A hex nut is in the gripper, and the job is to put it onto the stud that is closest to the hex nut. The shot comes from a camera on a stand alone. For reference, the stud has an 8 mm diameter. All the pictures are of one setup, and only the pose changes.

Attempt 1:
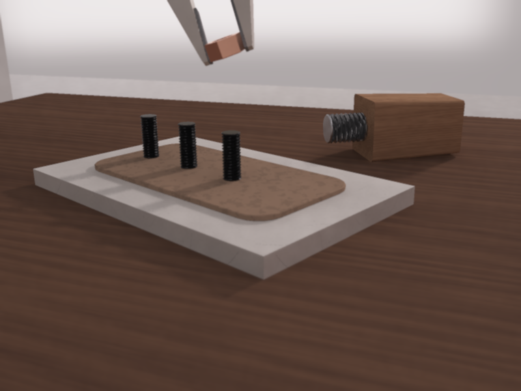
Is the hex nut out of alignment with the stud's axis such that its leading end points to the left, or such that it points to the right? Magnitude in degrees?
right, 19°
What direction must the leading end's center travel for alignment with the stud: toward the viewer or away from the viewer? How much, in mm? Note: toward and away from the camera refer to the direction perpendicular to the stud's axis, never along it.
away, 5.0 mm
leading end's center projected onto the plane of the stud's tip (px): (230, 134)
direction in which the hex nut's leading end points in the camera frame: [0.33, 0.89, 0.31]

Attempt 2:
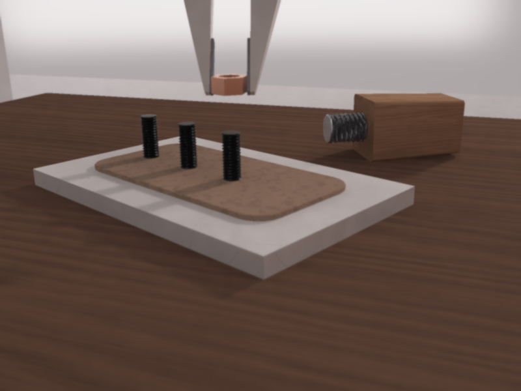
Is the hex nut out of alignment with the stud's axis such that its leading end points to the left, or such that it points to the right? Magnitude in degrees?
0°
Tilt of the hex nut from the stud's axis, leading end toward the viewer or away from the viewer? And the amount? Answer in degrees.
0°
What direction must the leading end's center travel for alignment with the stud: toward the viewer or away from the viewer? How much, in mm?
0.0 mm
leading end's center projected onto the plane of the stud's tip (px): (230, 132)
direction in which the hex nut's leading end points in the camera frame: [0.01, 0.95, 0.32]

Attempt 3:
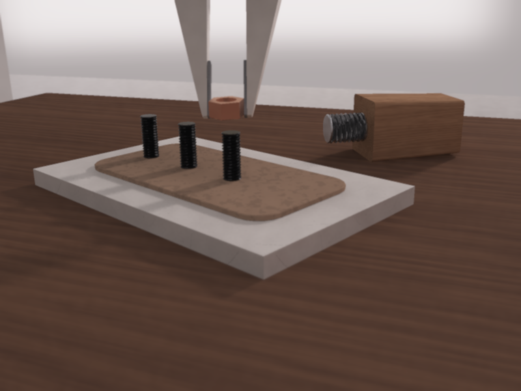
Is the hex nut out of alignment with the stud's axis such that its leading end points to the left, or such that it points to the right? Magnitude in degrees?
right, 1°
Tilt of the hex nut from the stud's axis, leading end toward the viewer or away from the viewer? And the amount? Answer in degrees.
away, 3°
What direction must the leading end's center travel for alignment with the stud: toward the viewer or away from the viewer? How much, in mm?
toward, 0.1 mm
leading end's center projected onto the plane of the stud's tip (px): (227, 132)
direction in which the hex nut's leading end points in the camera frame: [0.03, 0.93, 0.37]

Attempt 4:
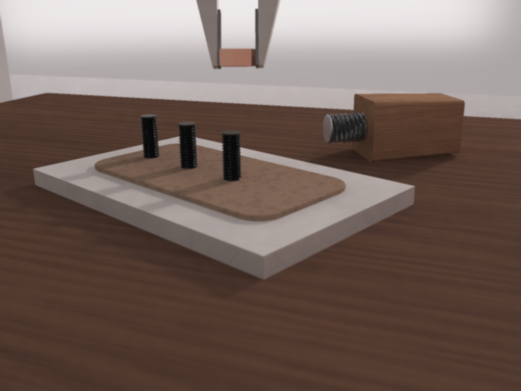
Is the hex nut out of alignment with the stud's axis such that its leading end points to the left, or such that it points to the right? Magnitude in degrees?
left, 1°
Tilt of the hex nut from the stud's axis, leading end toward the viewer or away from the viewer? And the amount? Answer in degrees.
toward, 6°
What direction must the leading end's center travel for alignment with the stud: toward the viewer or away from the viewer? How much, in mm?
away, 0.4 mm
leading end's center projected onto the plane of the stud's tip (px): (239, 132)
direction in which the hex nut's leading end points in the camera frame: [0.00, 0.97, 0.22]

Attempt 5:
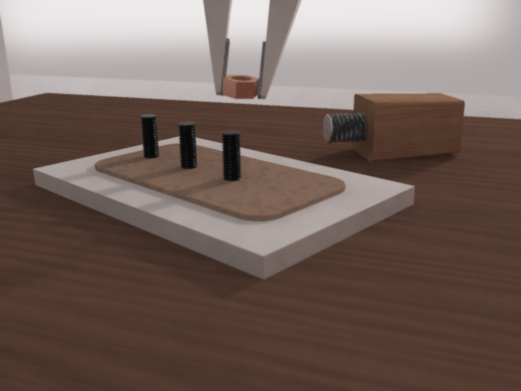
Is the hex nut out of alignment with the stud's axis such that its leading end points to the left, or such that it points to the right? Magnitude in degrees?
left, 4°
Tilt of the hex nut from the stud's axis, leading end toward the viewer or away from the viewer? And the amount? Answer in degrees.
away, 5°
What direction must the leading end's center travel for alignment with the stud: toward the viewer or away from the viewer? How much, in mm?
away, 1.0 mm
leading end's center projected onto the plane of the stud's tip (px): (241, 132)
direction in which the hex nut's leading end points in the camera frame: [-0.07, 0.92, 0.39]

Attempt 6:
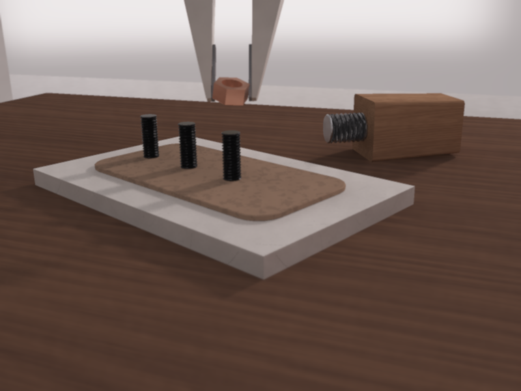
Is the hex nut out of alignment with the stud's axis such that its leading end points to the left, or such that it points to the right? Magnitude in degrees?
left, 8°
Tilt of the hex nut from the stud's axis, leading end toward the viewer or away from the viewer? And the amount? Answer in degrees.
away, 13°
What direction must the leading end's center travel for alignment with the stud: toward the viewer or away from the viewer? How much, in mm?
toward, 0.1 mm
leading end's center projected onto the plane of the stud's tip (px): (231, 132)
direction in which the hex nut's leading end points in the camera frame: [-0.14, 0.85, 0.51]
